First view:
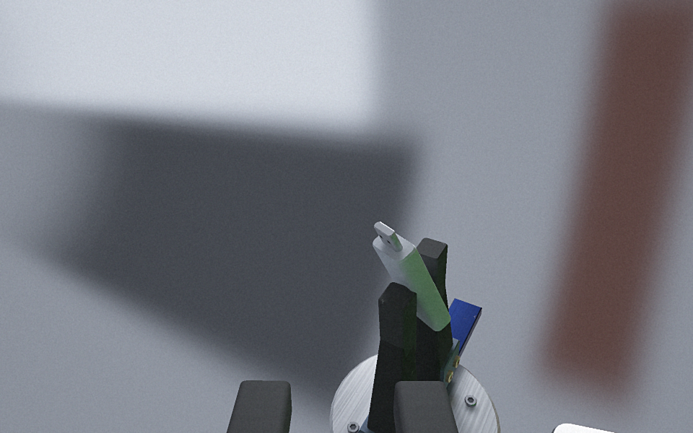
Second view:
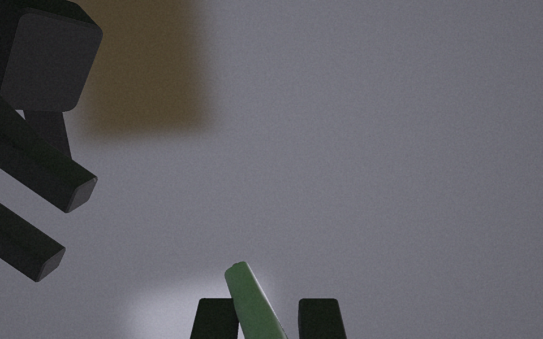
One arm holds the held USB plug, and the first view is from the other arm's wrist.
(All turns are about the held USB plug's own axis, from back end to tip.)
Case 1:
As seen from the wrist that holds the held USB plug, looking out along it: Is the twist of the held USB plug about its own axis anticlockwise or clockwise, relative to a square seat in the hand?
Anticlockwise

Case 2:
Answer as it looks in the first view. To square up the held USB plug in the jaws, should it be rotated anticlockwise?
Yes

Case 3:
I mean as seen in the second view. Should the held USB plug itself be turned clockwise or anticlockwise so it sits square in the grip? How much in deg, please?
Clockwise, 27°
